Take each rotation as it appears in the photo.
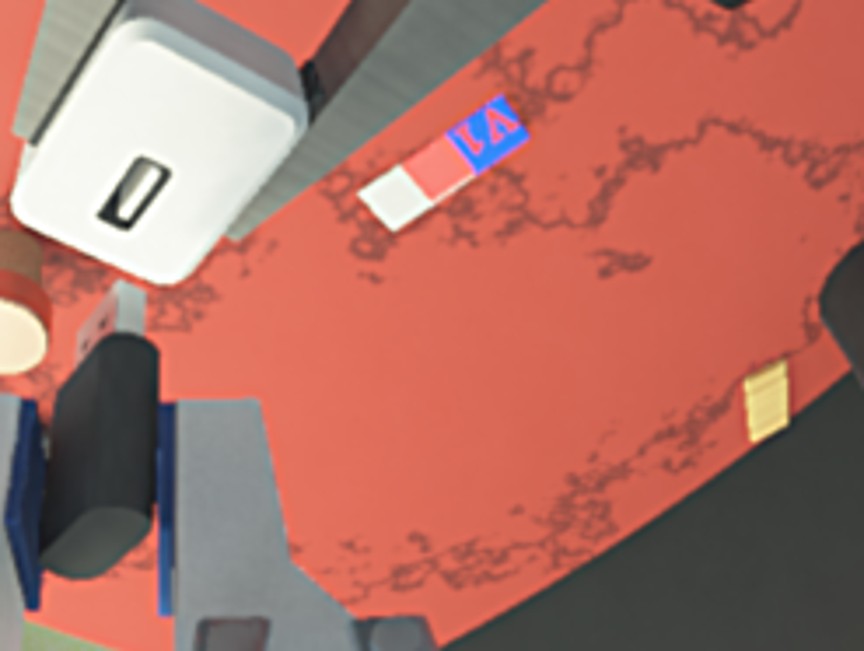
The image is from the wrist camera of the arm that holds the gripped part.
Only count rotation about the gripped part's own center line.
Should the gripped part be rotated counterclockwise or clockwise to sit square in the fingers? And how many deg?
31° counterclockwise
